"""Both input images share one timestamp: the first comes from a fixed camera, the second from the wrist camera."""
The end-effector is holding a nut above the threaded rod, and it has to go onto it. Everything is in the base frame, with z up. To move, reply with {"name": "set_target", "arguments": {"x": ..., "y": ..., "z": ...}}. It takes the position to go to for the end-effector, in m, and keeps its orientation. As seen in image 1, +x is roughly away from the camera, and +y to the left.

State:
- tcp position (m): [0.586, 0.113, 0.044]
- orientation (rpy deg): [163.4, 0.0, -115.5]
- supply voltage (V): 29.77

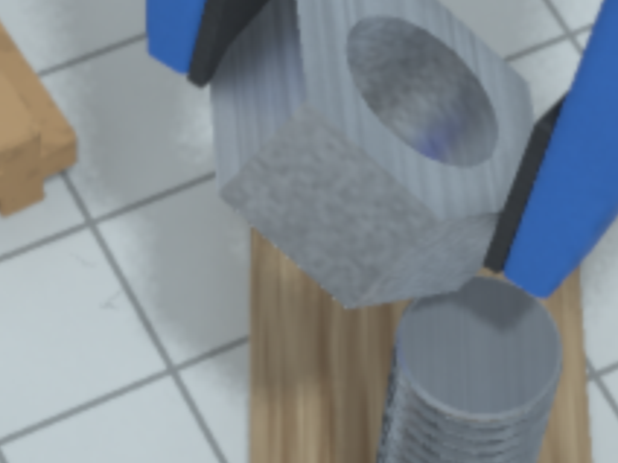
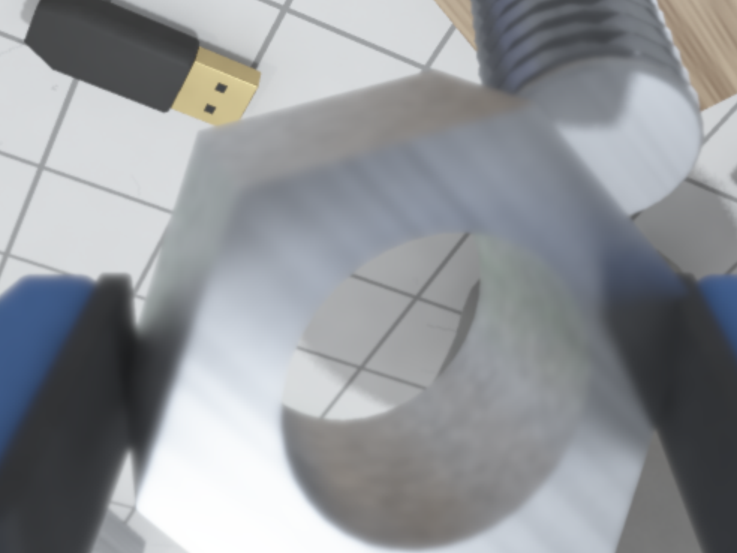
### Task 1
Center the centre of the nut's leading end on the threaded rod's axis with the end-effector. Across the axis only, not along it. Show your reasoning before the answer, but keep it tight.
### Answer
Now at [0.586, 0.113, 0.044]
Move by [-0.008, -0.020, 0.000]
x: 0.586 - 0.008 = 0.578
y: 0.113 - 0.020 = 0.093
z: 0.044 + 0.000 = 0.044
Answer: {"name": "set_target", "arguments": {"x": 0.578, "y": 0.093, "z": 0.044}}
